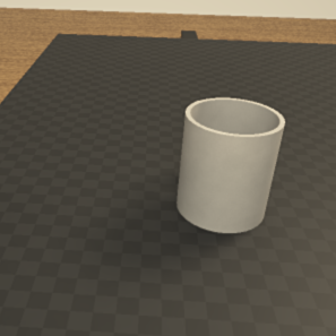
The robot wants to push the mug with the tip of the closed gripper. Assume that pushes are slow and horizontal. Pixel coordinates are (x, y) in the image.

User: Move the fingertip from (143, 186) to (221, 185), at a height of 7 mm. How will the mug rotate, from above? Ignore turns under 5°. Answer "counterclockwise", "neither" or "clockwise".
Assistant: clockwise
